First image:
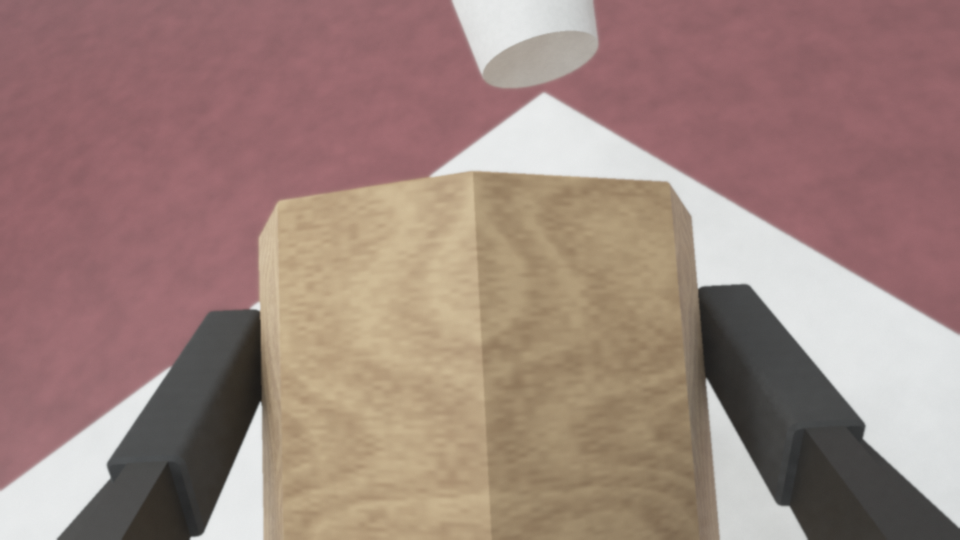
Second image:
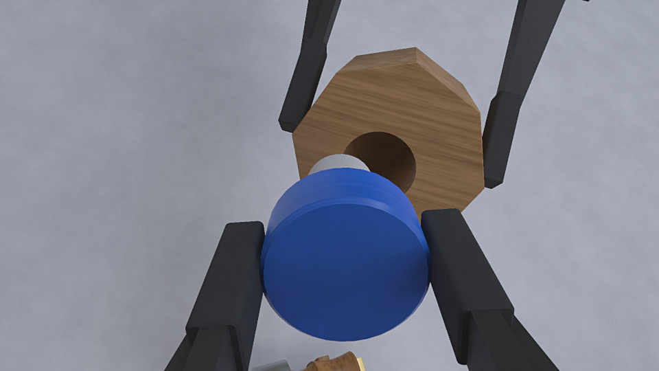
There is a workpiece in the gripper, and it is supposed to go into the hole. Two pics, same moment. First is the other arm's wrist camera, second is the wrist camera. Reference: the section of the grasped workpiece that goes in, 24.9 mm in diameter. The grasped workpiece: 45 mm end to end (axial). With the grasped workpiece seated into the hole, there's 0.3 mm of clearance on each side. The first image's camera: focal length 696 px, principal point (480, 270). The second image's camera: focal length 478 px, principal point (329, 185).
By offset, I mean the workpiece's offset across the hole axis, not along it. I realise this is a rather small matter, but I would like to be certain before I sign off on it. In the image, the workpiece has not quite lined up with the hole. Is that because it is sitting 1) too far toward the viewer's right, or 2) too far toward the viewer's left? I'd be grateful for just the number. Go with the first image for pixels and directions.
1
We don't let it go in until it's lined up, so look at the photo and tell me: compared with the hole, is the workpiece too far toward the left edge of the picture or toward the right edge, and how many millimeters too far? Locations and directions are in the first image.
Toward the right edge, 9.6 mm
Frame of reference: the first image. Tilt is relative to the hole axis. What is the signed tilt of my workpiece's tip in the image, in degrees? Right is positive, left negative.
10°
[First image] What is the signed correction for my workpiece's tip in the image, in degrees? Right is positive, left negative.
-10°
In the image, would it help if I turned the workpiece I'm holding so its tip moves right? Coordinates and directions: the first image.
No
